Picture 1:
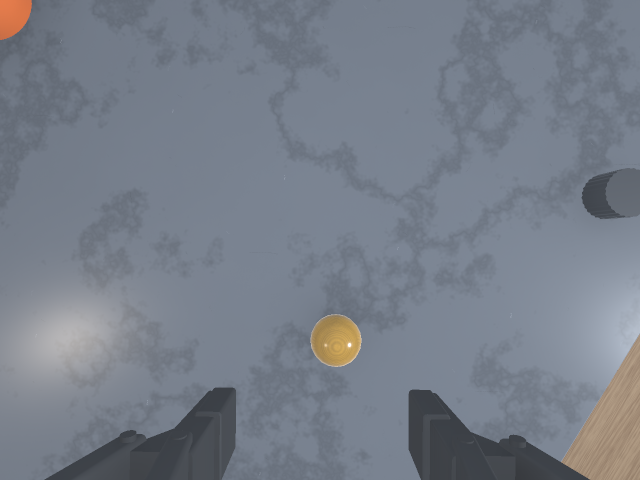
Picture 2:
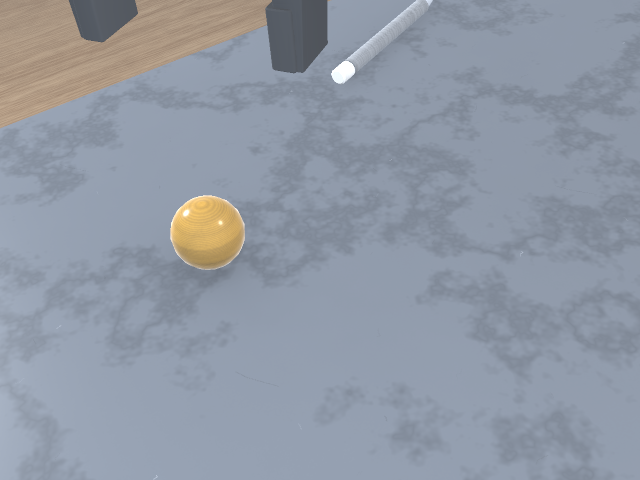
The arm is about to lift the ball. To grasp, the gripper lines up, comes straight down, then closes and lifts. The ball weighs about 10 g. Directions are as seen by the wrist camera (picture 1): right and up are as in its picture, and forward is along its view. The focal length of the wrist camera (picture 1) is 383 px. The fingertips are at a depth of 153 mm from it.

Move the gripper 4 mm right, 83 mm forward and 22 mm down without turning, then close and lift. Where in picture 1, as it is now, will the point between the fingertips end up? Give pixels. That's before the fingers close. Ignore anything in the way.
(328, 391)

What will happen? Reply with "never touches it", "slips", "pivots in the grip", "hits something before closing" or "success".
never touches it

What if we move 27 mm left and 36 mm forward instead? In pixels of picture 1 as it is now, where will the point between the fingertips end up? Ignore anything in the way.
(267, 384)

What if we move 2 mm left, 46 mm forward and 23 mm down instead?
(318, 421)

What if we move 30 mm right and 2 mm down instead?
(397, 422)

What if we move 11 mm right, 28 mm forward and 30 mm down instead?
(344, 455)

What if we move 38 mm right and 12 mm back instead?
(426, 434)

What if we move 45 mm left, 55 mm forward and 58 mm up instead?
(238, 264)
